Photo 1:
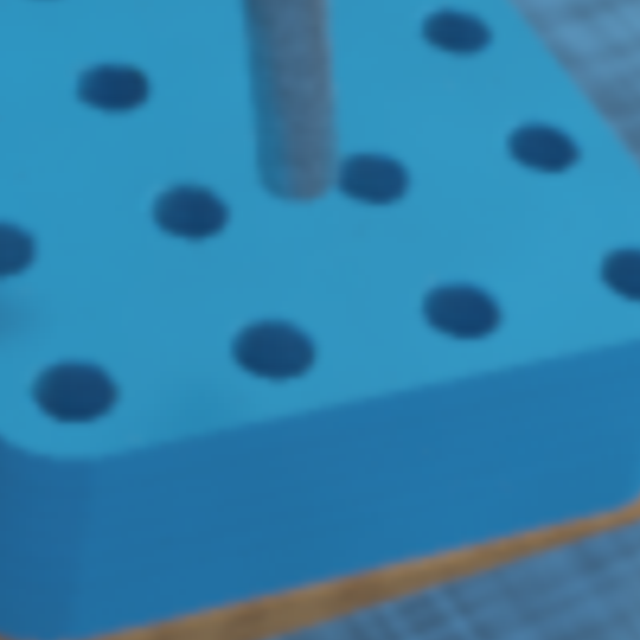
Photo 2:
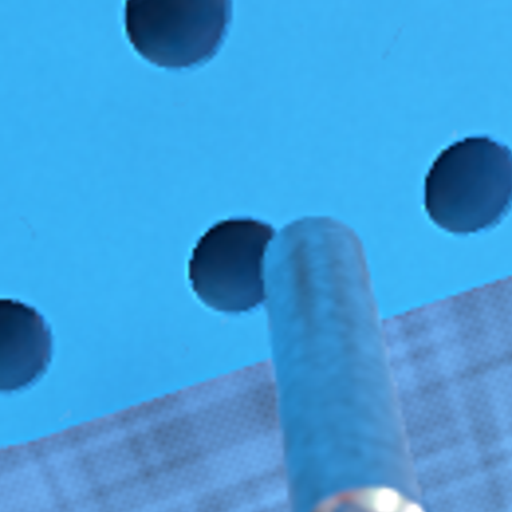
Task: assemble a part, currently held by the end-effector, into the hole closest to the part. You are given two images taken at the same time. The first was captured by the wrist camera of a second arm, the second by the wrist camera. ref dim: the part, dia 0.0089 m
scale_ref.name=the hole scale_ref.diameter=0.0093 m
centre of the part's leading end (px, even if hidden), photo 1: [299, 178]
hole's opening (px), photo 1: [272, 347]
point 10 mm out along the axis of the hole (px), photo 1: [285, 281]
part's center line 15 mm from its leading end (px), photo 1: [291, 80]
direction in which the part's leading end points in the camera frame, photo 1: [0.12, 0.56, 0.82]
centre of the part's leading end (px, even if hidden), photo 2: [313, 261]
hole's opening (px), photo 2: [237, 267]
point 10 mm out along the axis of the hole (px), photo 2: [265, 303]
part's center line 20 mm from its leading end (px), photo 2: [331, 370]
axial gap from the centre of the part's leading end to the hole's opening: 19.0 mm
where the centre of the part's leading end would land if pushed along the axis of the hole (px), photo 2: [253, 196]
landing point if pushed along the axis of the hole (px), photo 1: [274, 306]

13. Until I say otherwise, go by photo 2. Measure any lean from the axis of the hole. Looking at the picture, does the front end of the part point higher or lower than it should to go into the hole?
higher

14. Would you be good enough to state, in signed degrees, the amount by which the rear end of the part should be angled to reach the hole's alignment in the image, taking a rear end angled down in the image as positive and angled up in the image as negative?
-5°

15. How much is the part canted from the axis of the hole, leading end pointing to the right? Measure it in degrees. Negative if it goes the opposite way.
13

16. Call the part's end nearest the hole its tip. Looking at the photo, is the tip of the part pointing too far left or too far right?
It's pointing too far right.

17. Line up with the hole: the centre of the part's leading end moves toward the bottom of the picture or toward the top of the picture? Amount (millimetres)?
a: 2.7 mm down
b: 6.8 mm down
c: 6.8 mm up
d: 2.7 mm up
b

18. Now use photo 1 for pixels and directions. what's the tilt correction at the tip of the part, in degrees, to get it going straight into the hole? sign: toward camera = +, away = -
+9°

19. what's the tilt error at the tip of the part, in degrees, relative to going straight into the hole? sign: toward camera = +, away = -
-9°
